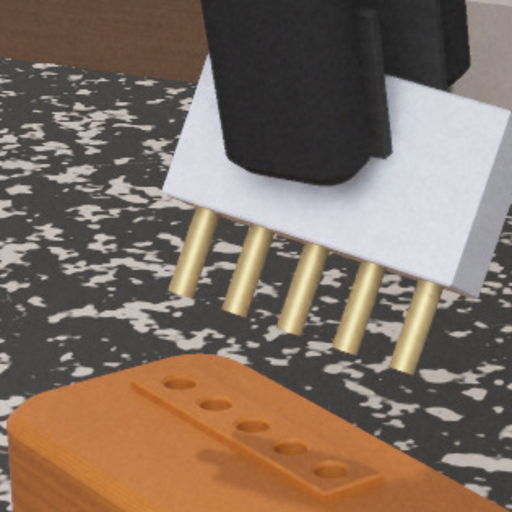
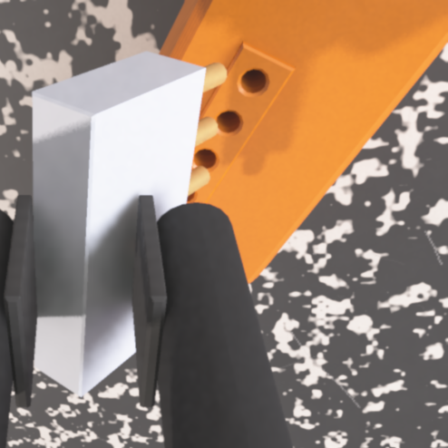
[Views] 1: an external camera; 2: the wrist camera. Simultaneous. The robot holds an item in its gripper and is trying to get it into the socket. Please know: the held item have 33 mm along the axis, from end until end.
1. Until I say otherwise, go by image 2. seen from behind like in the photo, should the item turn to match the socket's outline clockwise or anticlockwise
clockwise

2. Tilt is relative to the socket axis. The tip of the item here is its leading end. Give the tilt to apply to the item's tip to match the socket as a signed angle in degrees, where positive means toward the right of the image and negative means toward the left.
-29°

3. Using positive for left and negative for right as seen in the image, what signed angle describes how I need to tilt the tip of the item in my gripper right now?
29°

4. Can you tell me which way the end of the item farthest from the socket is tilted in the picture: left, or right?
Left

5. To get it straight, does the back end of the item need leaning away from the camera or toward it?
Away from the camera

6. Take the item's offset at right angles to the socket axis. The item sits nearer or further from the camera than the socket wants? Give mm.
Nearer, 5 mm.

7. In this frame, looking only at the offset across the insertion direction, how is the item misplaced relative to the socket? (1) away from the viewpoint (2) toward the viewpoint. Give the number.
2

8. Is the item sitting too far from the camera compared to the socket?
No
